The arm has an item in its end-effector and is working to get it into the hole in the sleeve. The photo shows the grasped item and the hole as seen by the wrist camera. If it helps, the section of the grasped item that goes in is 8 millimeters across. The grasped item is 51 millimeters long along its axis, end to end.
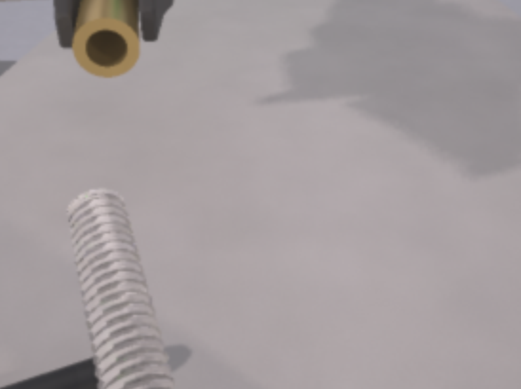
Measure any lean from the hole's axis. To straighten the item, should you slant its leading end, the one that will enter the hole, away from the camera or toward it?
away

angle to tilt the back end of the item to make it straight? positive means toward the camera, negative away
+7°

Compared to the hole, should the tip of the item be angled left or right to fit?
Right.
